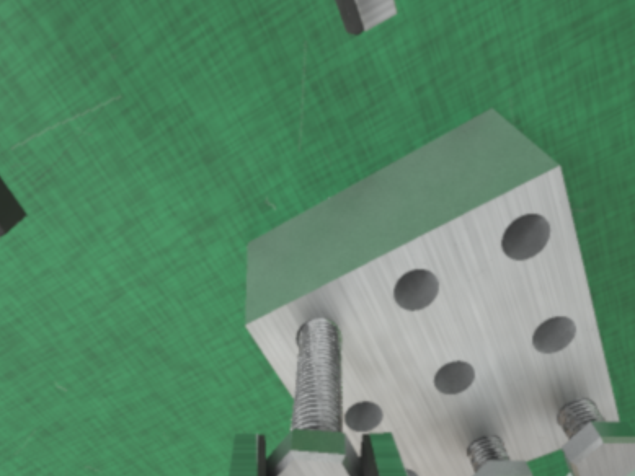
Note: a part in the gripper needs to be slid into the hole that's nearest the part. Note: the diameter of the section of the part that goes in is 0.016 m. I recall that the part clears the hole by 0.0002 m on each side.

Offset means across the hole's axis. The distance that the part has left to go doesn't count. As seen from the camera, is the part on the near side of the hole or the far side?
near
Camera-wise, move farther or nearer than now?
Farther
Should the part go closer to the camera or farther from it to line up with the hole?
Farther
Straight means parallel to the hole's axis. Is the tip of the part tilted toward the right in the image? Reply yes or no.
yes
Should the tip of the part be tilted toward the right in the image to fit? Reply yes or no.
no
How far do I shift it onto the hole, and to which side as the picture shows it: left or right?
1.4 mm to the left
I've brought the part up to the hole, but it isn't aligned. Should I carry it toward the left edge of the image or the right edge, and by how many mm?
The left edge, 1.4 mm
